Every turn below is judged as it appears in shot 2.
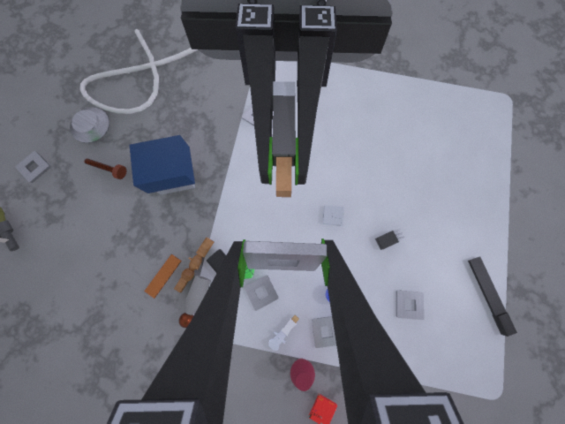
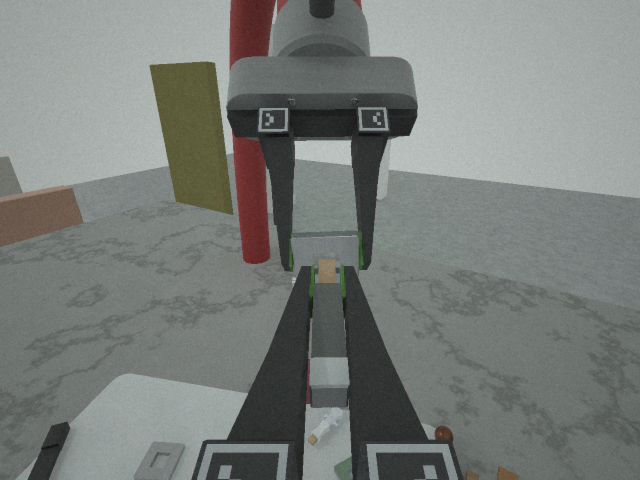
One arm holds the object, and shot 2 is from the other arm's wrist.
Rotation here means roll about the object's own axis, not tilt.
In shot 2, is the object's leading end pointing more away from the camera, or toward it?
toward
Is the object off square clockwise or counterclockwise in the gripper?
counterclockwise
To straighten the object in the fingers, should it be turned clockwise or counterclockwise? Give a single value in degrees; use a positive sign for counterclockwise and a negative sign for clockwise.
-3
